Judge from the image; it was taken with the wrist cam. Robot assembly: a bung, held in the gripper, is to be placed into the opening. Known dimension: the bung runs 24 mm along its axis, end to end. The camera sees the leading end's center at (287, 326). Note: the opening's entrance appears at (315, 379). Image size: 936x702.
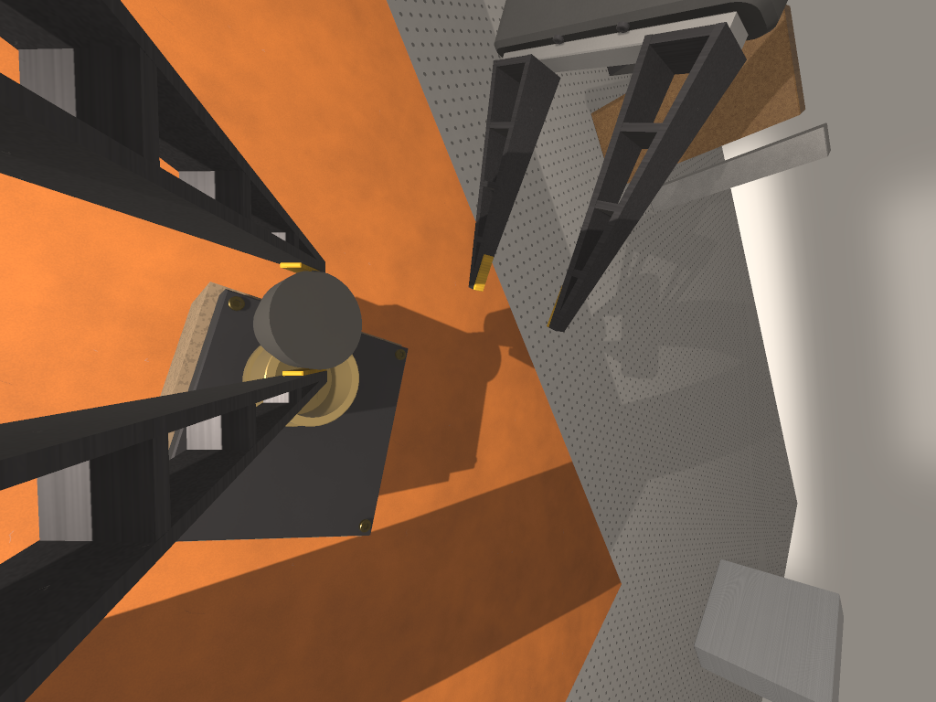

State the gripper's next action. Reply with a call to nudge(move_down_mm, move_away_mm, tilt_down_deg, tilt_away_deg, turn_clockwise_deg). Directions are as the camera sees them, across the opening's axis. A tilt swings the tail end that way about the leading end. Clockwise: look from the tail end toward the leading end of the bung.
nudge(23.4, 11.7, -2, -9, 0)
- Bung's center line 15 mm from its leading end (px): (307, 322)
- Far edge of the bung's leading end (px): (317, 323)
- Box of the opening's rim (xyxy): [275, 341, 351, 417]
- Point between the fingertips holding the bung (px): (317, 322)
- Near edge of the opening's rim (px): (275, 387)
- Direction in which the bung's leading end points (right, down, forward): [-0.77, 0.05, 0.64]
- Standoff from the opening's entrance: 14 mm
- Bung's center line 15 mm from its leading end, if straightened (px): (300, 321)
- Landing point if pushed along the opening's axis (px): (277, 329)
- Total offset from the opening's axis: 26 mm
